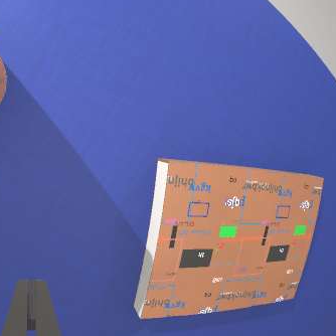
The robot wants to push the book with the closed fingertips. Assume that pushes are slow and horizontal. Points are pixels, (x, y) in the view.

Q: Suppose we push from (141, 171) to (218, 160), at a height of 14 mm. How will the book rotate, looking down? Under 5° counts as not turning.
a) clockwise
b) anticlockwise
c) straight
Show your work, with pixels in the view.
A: In the view, it goes mostly right.
The center of mass is at (243, 241).
The push's line passes above the center of mass.
Pushing right, above the center of mass, turns it clockwise.
Answer: a
